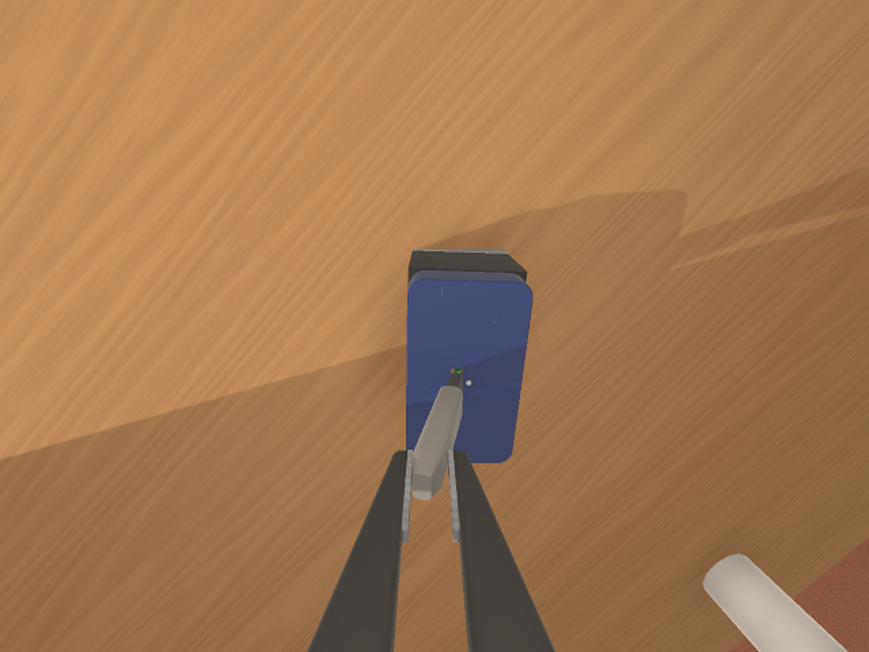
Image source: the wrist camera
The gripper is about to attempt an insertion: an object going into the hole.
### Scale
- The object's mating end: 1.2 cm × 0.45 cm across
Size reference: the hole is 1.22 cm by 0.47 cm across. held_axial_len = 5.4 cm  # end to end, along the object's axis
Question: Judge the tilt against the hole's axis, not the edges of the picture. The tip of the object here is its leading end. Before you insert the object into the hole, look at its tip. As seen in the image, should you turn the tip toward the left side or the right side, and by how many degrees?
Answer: The left side, 14 degrees
